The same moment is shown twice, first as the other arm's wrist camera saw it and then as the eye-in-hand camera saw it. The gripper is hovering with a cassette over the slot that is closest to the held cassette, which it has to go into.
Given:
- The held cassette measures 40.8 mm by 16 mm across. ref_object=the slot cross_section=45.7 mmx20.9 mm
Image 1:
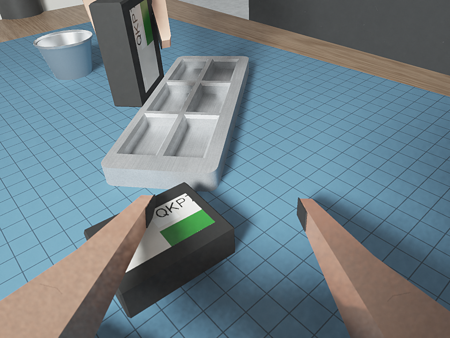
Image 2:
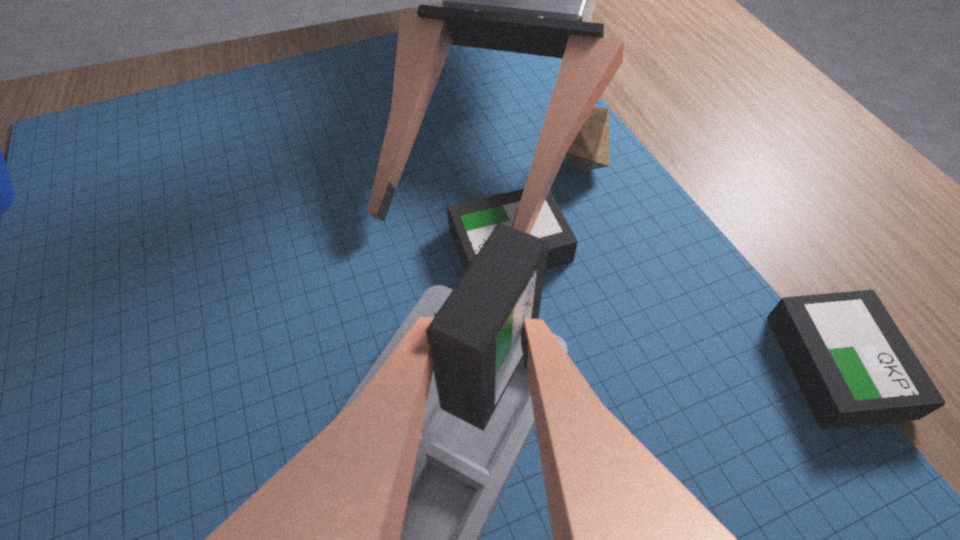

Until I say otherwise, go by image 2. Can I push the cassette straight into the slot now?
Yes. It's lined up and straight, so push it straight in.
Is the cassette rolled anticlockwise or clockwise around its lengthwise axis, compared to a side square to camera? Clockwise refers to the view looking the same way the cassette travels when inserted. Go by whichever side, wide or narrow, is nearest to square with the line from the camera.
Clockwise
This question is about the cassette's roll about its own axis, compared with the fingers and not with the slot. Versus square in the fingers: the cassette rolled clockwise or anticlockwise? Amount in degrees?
27° clockwise
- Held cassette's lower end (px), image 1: (141, 91)
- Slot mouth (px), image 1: (149, 132)
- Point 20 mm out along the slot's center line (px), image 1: (144, 103)
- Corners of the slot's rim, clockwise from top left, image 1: (146, 114), (175, 115), (154, 153), (120, 151)
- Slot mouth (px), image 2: (490, 401)
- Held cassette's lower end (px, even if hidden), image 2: (490, 370)
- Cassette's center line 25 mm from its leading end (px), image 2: (490, 333)
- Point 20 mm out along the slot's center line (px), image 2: (490, 379)
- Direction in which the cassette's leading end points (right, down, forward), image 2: [0.02, 0.59, 0.80]
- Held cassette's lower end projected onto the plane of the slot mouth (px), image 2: (490, 402)
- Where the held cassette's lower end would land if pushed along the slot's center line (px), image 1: (149, 132)
